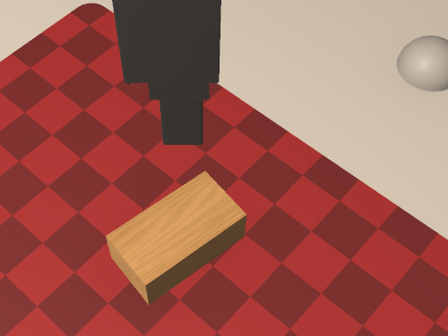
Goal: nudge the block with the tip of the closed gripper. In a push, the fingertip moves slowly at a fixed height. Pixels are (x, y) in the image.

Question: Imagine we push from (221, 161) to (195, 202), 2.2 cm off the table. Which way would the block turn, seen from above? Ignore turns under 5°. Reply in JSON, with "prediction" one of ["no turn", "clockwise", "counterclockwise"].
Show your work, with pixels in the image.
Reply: In the image, it goes mostly down.
The center of mass is at (177, 236). Projected to the push's height, it's at (177, 231).
The push's line passes through the center of mass.
Pushing down, through the center of mass, slides it with almost no turn.
Answer: {"prediction": "no turn"}
